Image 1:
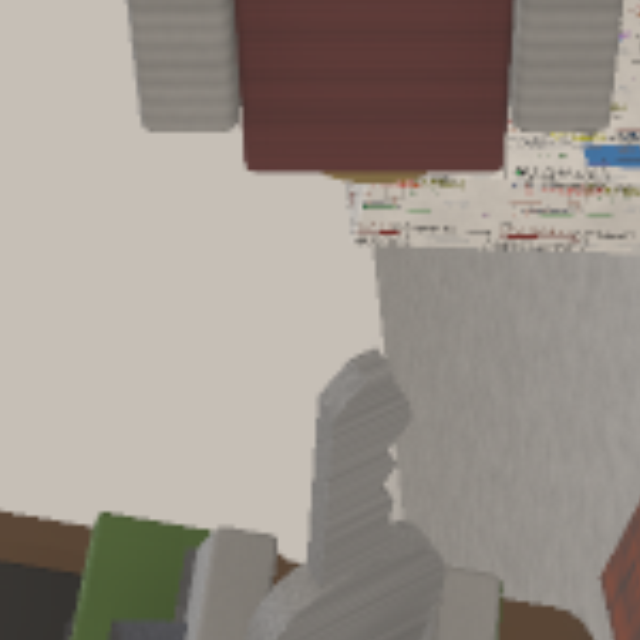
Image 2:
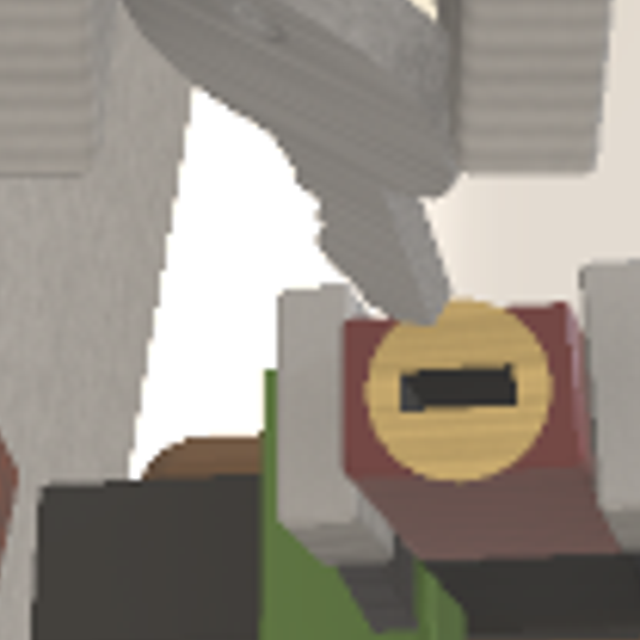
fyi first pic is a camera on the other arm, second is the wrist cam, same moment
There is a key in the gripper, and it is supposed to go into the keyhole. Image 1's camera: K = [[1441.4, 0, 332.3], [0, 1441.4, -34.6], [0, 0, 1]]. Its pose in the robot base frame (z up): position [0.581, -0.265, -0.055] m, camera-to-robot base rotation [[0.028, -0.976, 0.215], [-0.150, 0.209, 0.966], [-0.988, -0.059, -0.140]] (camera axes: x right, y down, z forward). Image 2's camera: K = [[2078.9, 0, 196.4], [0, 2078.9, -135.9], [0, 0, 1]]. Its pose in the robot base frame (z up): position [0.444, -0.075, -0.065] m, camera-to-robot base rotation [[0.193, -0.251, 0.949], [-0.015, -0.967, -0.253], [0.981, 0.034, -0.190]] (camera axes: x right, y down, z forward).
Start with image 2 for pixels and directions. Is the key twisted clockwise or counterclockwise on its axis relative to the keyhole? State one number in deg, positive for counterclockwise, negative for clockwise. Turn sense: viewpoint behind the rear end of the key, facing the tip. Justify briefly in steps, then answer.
Across its tip, its midline runs from (383, 313) to (403, 280)
Matched to the keyhole, that would run from (393, 315) to (392, 277)
So it's rolled about 32° clockwise
Answer: -32
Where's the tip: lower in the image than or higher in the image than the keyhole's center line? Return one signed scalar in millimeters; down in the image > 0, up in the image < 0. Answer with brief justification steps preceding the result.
Tip at (393, 296), keyhole at (457, 388)
Gap along the axis ≈ 25.5 mm
Pushed straight in, it lands at (461, 405)
Its miss has a component of 17.5 px down in the image
Scale that way ≈ 12.54 px/mm
Offset = 17.5 / 12.54 = 1.4 mm
Answer: 1.4
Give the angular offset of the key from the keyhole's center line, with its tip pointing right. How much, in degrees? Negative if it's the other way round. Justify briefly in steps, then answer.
Tip at (393, 296)
30 mm back along its center line: (318, 108)
If it were straight, that would be at (282, 119)
The difference has a component of 36.0 px right
At about 17.24 px/mm, that's 36.0 / 17.24 = 2.1 mm
Its rear end leans asin(2.1 / 30) = 4° that way, so its tip points left
Answer: -4
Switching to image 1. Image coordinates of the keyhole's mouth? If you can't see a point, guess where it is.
(374, 119)
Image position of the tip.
(371, 364)
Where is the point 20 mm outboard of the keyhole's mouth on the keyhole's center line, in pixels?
(374, 305)
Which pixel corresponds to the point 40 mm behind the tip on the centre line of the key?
(345, 632)
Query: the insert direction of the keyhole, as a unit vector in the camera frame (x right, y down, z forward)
[-0.02, -0.84, -0.54]
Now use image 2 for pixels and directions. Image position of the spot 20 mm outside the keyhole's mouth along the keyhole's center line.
(405, 304)
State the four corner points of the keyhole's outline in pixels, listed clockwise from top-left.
(399, 371), (514, 364), (517, 405), (401, 412)
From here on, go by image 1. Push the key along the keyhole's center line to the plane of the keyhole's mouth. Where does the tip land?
(370, 130)
